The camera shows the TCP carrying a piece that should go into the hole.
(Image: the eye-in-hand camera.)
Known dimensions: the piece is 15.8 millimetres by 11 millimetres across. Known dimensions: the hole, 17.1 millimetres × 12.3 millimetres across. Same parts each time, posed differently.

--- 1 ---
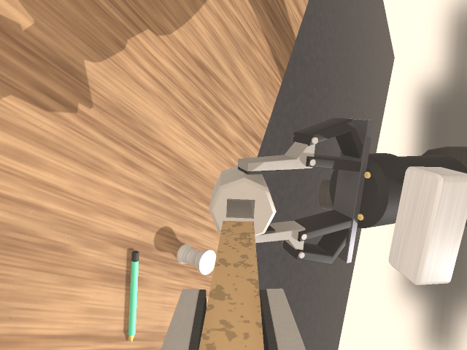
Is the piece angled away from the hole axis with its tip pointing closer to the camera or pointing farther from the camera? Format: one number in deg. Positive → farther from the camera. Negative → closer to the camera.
0

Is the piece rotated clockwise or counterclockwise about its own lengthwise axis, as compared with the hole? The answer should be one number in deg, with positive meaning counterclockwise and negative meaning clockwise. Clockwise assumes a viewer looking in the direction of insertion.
3

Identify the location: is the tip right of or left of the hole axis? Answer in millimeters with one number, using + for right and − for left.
-2.1
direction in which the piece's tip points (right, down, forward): [0.04, -0.24, 0.97]
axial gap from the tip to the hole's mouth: 28.6 mm

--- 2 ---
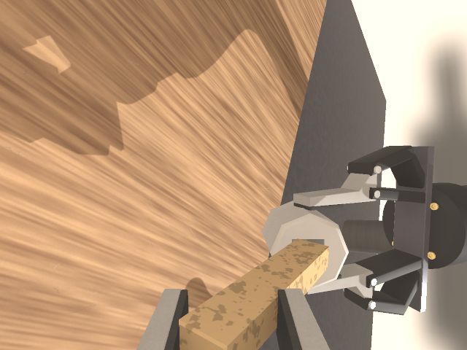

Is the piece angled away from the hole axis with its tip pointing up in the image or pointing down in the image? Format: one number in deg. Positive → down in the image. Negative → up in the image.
-1

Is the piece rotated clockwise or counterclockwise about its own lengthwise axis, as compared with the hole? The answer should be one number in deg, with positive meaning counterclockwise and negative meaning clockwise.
-3

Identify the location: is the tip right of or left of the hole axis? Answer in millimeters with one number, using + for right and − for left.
-0.6
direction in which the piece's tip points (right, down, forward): [0.57, -0.08, 0.82]
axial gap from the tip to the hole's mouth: 10.3 mm
